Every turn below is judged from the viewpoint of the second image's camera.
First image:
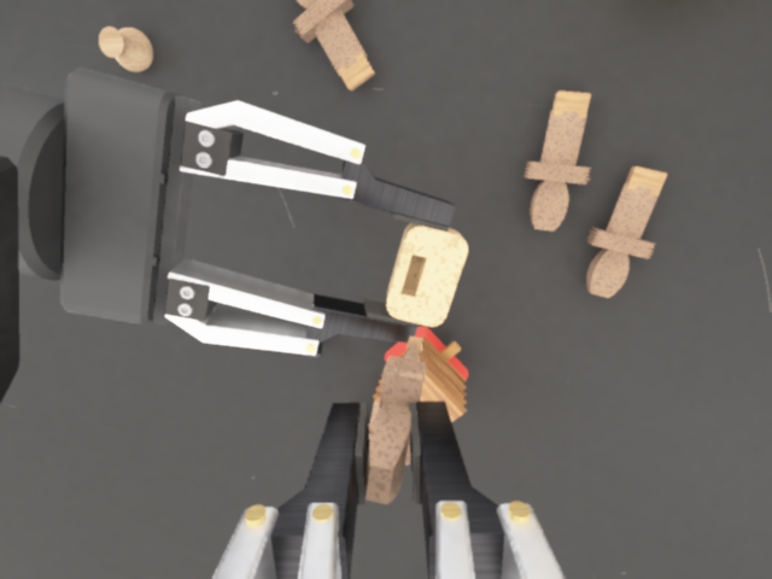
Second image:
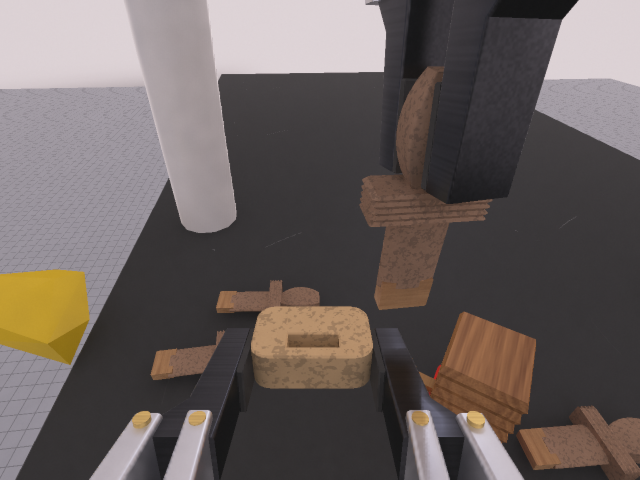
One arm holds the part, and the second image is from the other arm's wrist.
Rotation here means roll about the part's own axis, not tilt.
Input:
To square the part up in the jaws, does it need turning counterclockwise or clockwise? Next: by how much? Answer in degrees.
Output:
counterclockwise, 8 degrees
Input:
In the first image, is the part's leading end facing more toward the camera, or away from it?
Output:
away
